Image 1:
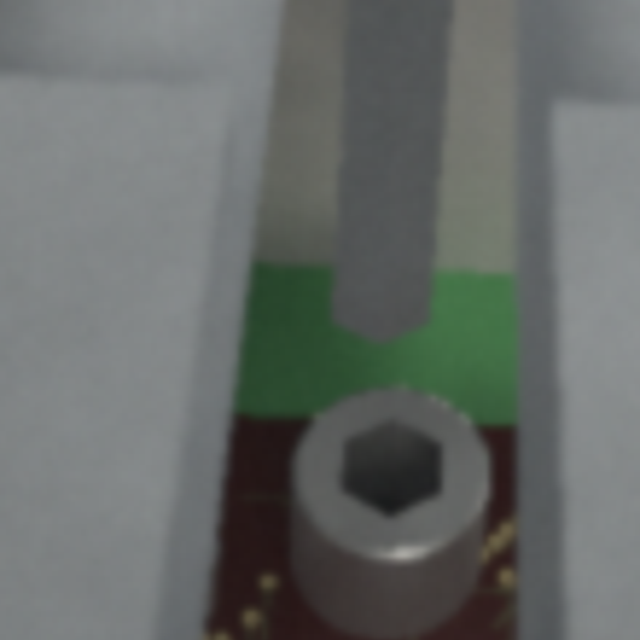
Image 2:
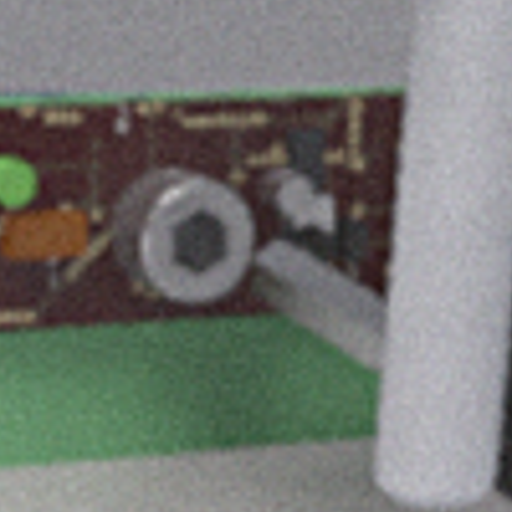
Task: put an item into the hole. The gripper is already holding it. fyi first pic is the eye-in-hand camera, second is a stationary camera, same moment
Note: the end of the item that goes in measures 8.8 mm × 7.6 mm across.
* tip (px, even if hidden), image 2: (275, 271)
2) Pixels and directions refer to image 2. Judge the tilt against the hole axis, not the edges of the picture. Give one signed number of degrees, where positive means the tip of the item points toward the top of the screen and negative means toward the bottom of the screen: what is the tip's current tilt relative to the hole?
4.3
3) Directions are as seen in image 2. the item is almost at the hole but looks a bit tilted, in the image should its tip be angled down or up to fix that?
its tip should be angled down.
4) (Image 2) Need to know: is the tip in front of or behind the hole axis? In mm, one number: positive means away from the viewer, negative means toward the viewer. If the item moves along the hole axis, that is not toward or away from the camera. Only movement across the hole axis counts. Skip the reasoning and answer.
+1.7
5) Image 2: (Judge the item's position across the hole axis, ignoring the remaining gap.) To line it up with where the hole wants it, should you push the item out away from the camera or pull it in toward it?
Pull in
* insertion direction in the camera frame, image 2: [-0.42, -0.26, 0.87]
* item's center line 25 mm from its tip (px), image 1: (395, 59)
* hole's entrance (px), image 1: (392, 467)
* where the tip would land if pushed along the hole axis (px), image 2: (211, 244)
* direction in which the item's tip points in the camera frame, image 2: [-0.41, -0.34, 0.84]
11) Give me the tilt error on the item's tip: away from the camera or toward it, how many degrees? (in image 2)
Toward the camera, 1.8°
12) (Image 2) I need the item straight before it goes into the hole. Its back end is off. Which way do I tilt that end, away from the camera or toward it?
Toward the camera.
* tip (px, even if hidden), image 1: (381, 306)
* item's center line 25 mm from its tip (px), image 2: (364, 324)
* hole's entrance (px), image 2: (200, 242)
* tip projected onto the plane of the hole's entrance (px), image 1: (371, 462)
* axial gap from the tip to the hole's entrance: 19.7 mm
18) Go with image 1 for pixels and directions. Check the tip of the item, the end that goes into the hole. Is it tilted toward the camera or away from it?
Toward the camera
